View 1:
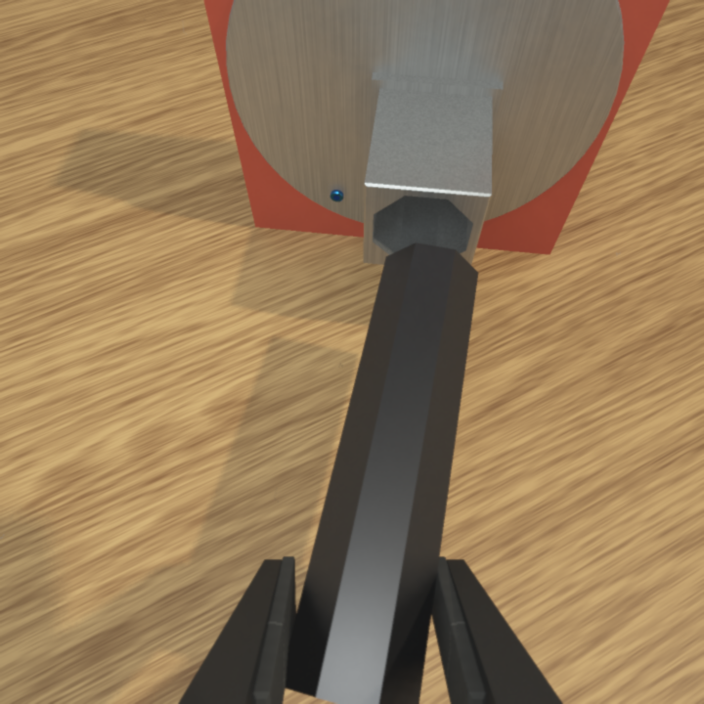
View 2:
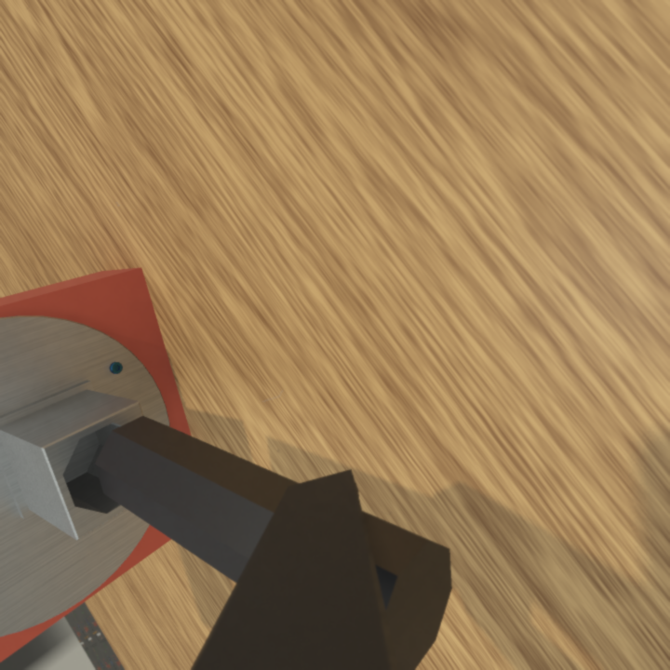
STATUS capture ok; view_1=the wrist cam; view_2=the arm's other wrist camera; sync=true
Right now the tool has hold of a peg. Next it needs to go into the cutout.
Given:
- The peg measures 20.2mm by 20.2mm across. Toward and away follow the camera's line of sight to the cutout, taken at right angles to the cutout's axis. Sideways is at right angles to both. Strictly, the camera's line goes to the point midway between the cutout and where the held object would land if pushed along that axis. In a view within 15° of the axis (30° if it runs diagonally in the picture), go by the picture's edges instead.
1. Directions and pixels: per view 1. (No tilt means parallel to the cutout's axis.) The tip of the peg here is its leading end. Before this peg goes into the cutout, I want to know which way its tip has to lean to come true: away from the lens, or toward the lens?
Toward the lens
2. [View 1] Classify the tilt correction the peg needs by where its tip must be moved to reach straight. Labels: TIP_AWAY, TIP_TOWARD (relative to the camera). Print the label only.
TIP_TOWARD
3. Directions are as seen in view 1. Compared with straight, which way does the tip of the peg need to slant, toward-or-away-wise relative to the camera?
Toward the camera
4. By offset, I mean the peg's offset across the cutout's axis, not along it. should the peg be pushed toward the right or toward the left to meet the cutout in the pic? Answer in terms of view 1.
toward the left
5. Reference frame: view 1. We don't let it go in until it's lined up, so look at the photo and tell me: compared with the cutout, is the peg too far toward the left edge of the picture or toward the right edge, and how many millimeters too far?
Toward the right edge, 3 mm
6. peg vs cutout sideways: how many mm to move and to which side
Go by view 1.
3 mm, left
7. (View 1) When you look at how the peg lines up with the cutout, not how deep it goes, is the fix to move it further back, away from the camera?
No
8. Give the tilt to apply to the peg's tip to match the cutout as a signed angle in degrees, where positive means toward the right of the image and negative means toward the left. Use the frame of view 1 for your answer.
-5°
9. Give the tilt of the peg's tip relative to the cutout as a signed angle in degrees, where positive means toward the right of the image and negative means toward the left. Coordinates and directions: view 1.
+5°
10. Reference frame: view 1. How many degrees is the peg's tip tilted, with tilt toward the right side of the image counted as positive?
5°
